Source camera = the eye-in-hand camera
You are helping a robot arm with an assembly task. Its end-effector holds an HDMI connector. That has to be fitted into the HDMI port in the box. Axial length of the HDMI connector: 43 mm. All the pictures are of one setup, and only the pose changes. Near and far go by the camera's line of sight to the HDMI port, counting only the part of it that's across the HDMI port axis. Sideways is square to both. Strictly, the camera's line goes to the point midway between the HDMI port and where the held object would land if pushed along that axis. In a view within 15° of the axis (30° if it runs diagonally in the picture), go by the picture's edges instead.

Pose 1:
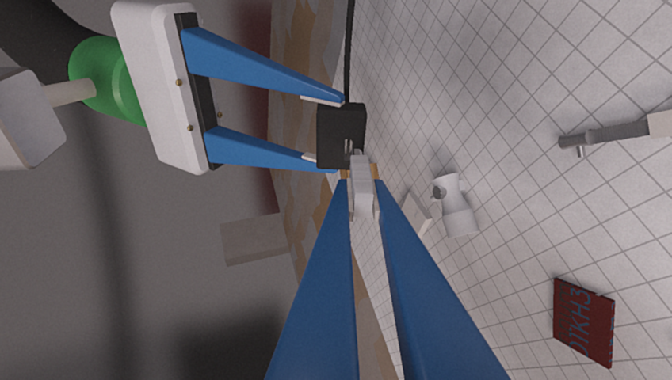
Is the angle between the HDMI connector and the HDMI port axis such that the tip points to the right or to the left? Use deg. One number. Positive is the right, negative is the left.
0
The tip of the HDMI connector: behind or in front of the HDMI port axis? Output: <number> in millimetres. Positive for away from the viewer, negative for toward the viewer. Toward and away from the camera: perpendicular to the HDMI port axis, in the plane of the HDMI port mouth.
0.9
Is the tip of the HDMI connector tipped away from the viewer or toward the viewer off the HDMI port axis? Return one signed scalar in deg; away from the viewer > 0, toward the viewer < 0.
0
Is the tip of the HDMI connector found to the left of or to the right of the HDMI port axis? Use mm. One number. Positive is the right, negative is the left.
4.7
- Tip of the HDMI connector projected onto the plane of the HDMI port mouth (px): [356, 150]

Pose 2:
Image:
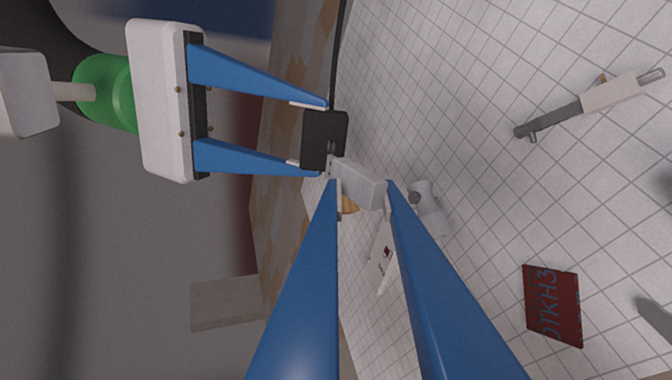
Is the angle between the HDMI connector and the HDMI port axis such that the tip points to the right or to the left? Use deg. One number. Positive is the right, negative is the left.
-32
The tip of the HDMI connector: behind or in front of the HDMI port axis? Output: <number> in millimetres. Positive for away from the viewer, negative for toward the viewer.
0.6
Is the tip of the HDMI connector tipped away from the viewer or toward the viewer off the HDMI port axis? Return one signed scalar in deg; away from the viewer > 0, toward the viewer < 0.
-7
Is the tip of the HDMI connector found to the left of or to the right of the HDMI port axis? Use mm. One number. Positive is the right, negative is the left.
-1.4
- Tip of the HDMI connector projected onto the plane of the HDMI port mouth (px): [328, 152]

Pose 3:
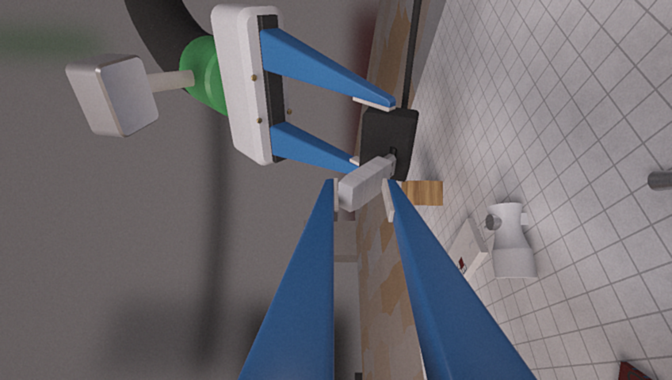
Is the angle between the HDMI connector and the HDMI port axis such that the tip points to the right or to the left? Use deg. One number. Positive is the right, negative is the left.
21
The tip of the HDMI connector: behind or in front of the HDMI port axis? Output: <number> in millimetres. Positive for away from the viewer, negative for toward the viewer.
3.4
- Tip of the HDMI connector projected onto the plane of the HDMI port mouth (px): [392, 163]

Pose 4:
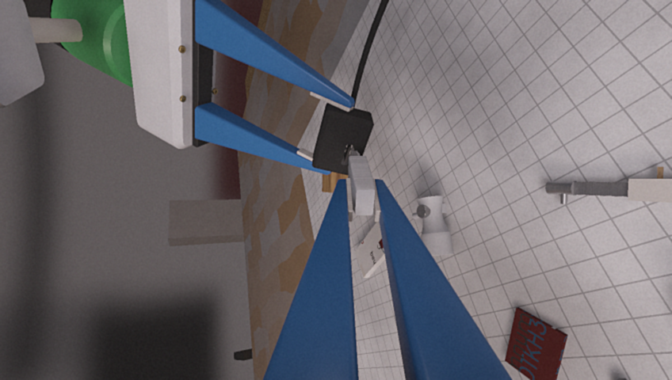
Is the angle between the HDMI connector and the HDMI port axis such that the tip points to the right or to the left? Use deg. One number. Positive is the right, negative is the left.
-3
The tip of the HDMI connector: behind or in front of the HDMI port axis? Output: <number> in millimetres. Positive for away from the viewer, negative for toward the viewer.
-1.2
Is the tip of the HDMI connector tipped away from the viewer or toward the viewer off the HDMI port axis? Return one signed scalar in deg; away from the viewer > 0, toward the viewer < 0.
4
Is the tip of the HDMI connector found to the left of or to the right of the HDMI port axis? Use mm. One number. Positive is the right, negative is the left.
4.0
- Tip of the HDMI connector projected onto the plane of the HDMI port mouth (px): [354, 152]

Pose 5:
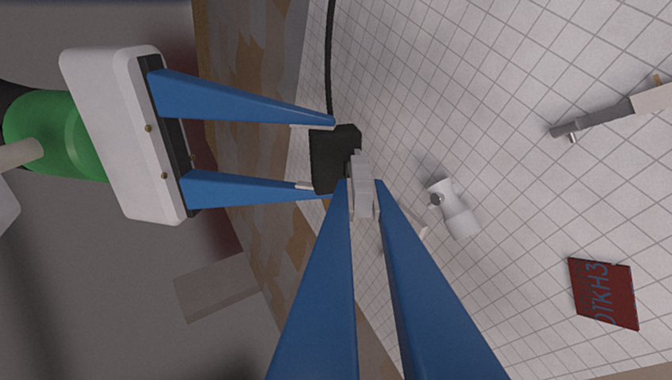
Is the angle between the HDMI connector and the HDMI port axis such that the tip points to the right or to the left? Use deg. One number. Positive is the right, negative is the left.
14
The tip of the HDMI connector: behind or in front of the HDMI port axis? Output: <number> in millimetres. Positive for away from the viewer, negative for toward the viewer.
-5.2
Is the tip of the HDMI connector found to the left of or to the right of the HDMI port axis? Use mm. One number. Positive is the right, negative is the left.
9.1
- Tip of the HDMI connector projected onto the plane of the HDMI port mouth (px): [356, 156]

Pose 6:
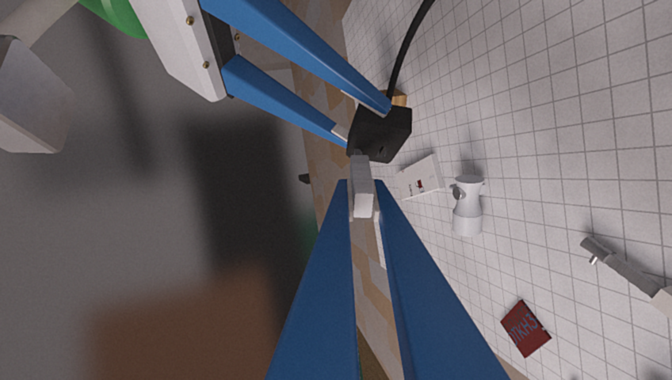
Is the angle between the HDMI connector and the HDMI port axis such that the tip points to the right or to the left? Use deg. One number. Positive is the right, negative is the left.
-8
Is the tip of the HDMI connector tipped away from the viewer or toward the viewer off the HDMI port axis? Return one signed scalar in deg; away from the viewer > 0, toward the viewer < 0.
33
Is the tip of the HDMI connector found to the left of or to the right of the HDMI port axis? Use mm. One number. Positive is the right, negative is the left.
-14.1
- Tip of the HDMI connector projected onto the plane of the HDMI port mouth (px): [358, 150]

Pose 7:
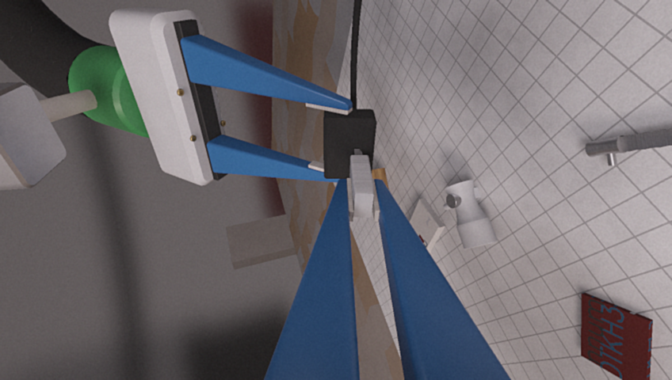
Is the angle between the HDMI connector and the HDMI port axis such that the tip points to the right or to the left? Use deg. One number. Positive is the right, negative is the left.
0
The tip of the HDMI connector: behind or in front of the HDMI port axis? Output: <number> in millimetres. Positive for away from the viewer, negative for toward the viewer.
0.0
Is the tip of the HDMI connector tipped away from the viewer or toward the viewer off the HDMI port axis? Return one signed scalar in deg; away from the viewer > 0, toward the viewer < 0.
0
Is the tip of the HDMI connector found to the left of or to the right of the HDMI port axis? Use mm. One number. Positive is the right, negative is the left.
0.0
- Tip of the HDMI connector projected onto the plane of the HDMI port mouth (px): [357, 159]

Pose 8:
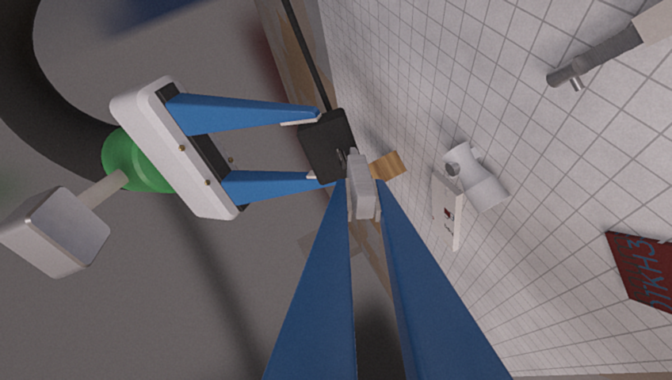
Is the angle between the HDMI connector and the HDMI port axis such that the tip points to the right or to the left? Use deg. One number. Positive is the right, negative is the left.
-3
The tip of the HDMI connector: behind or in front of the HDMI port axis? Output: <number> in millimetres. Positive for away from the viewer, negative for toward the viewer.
-1.7
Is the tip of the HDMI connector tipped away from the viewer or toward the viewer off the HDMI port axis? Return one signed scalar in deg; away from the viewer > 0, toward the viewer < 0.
-3
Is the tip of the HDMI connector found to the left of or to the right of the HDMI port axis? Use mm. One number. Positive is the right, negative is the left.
6.5
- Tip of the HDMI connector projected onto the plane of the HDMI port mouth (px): [353, 155]
